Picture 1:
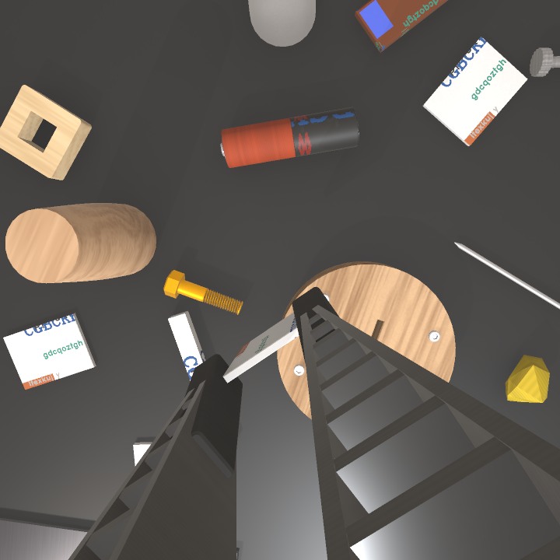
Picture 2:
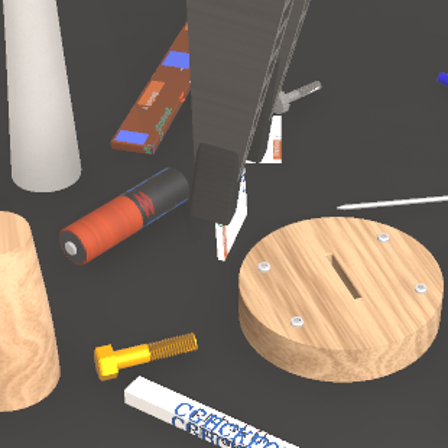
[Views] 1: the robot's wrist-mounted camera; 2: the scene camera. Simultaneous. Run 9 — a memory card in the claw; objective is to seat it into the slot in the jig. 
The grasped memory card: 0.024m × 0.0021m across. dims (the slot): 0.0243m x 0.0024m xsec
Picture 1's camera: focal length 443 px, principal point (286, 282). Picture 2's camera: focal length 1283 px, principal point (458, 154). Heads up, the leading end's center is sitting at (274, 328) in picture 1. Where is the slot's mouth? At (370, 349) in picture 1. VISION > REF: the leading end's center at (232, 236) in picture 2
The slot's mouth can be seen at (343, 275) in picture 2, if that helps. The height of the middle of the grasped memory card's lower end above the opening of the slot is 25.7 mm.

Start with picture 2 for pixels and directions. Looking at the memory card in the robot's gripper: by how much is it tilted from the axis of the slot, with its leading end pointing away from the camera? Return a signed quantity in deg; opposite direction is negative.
0.6
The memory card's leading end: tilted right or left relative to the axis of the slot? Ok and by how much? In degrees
Right, 2.8°
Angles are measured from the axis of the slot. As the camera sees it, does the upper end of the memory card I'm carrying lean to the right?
No
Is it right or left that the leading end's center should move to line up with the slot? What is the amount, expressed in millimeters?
Right, 36.0 mm
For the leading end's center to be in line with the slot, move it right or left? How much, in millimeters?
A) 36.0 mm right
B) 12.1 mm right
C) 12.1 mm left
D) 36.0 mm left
A
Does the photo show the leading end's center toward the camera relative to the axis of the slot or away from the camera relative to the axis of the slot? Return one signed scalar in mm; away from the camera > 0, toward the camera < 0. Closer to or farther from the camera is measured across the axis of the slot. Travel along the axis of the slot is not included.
-12.8
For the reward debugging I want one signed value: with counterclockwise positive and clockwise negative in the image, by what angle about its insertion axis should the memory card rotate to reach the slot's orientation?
36.8°
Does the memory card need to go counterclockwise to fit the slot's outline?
Yes
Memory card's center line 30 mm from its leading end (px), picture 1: (263, 352)
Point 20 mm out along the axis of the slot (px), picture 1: (379, 366)
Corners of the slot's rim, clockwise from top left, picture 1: (377, 319), (383, 321), (362, 379), (356, 377)
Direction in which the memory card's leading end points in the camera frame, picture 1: [0.07, -0.10, 0.99]
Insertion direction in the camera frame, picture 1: [0.02, -0.13, 0.99]
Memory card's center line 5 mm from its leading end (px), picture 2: (232, 224)
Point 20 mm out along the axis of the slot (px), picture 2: (346, 228)
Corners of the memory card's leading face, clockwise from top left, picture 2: (240, 213), (247, 214), (224, 261), (218, 260)
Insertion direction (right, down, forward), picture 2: [-0.10, 0.82, 0.56]
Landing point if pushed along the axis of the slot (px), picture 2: (232, 298)
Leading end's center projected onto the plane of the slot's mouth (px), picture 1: (278, 313)
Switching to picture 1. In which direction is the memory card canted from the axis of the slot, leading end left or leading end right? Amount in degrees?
Right, 2.5°
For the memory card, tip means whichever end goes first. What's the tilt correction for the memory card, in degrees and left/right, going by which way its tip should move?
2.5° left
